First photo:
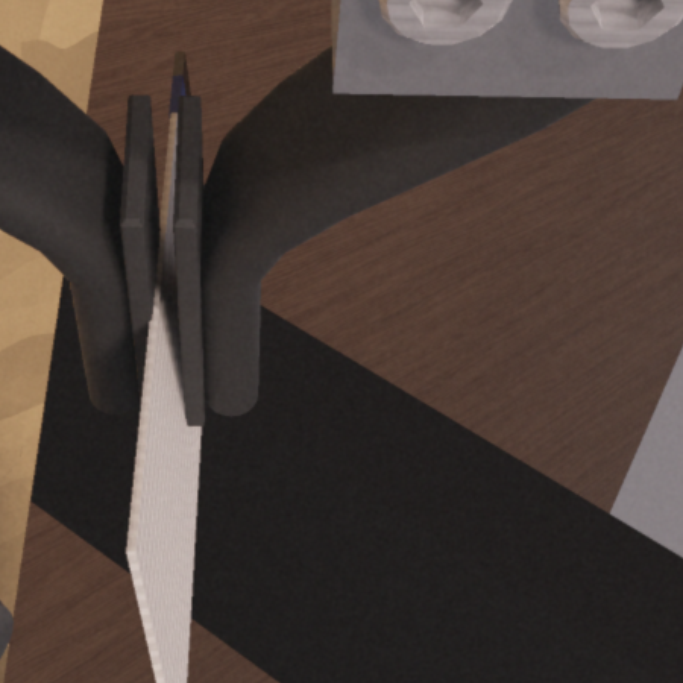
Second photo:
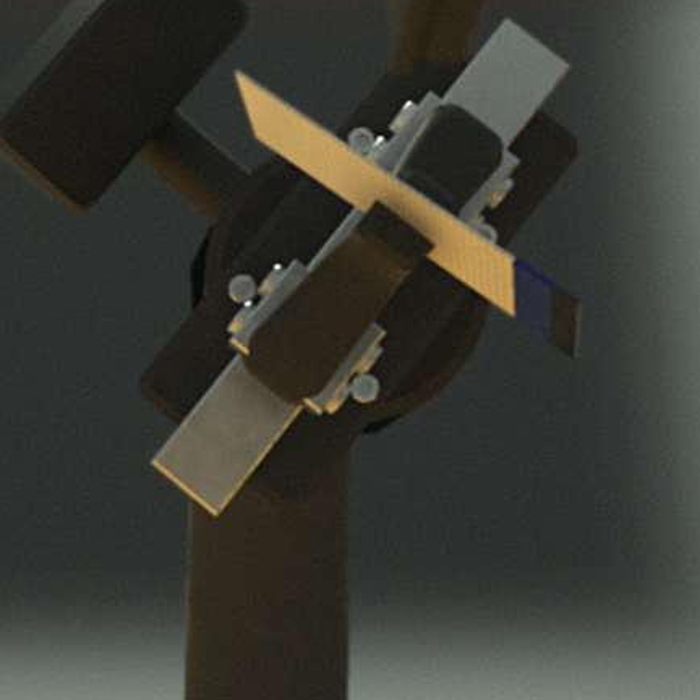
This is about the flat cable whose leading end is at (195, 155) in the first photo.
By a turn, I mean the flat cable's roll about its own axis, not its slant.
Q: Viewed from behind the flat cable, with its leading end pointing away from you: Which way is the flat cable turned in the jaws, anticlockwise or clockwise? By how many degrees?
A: anticlockwise, 6°
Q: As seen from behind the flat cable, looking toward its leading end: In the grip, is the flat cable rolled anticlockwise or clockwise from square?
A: anticlockwise
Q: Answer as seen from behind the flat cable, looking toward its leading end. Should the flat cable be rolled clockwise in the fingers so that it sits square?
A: yes
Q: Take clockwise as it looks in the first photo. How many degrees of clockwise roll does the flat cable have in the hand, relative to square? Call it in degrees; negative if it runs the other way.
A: -6
